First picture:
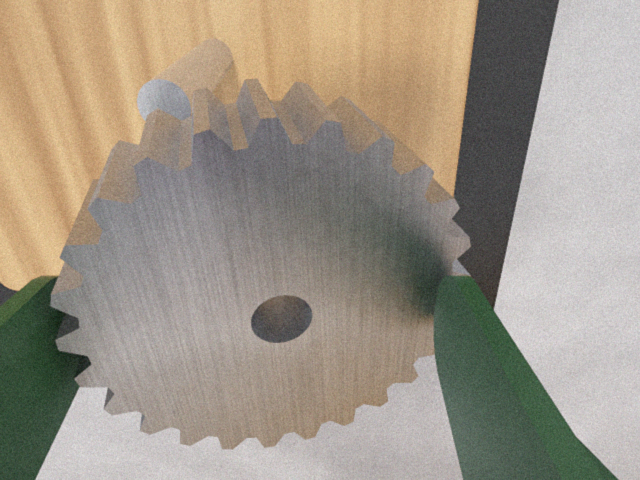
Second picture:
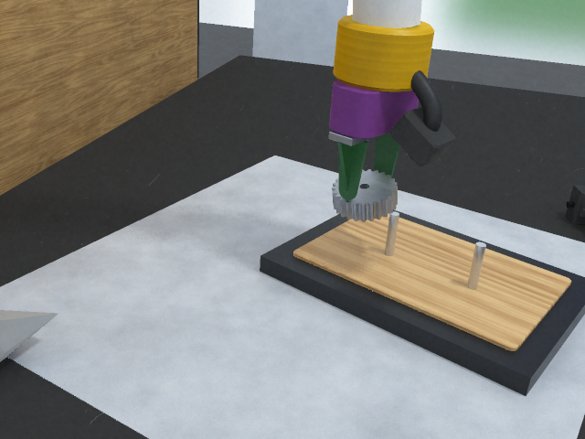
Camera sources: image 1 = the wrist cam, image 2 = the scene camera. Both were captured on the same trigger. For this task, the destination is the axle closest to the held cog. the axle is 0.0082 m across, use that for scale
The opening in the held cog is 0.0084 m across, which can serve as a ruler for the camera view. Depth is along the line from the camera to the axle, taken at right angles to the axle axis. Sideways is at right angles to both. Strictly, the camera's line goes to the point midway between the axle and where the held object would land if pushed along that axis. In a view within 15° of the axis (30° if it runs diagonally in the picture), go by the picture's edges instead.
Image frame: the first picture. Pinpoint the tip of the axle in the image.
(164, 106)
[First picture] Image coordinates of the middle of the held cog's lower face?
(265, 250)
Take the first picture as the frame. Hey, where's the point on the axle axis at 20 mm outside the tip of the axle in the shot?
(114, 154)
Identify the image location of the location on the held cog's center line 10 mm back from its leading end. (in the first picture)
(274, 286)
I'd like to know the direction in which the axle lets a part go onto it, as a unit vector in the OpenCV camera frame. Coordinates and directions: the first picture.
[0.00, -0.53, 0.85]
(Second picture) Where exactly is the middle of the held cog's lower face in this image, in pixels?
(365, 203)
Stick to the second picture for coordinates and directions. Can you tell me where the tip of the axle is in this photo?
(394, 213)
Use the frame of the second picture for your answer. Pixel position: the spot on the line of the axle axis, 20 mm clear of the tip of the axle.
(397, 192)
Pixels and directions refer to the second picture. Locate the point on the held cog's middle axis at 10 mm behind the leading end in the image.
(364, 193)
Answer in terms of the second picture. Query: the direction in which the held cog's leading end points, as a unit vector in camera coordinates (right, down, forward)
[0.09, 0.81, 0.58]
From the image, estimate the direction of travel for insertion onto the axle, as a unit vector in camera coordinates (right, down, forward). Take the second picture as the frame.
[-0.06, 0.90, 0.43]
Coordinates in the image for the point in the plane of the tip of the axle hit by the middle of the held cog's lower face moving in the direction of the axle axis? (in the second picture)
(364, 210)
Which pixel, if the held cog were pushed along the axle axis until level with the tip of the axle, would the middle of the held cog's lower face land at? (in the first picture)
(269, 229)
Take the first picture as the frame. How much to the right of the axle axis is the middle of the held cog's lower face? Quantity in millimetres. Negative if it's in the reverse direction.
23.6
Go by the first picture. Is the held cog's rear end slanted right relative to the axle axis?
yes
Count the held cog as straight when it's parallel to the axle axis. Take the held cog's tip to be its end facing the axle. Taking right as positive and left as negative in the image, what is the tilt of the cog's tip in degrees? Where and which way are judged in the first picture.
-11.9°
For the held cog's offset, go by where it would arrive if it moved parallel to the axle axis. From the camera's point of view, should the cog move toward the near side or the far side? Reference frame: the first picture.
Toward the near side.
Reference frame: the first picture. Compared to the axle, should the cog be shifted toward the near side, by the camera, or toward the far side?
Toward the near side, 12.2 mm.
